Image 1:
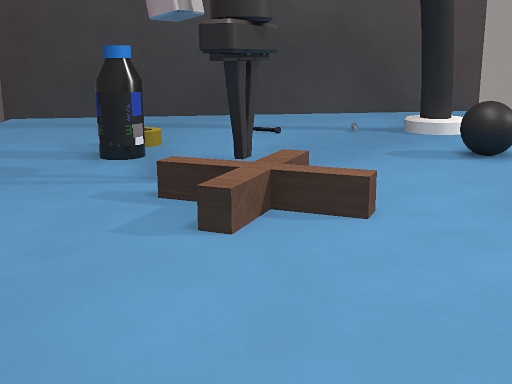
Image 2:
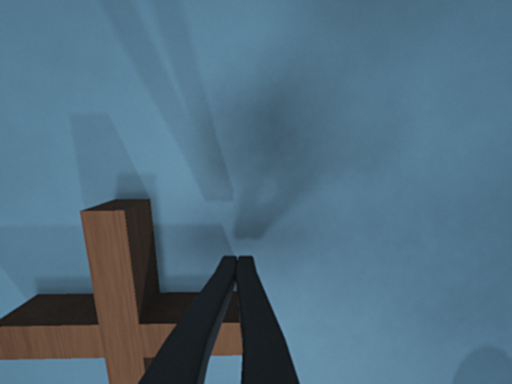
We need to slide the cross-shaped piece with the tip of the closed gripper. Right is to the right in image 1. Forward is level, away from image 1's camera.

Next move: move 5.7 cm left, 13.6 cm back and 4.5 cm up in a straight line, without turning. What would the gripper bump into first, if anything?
Nothing
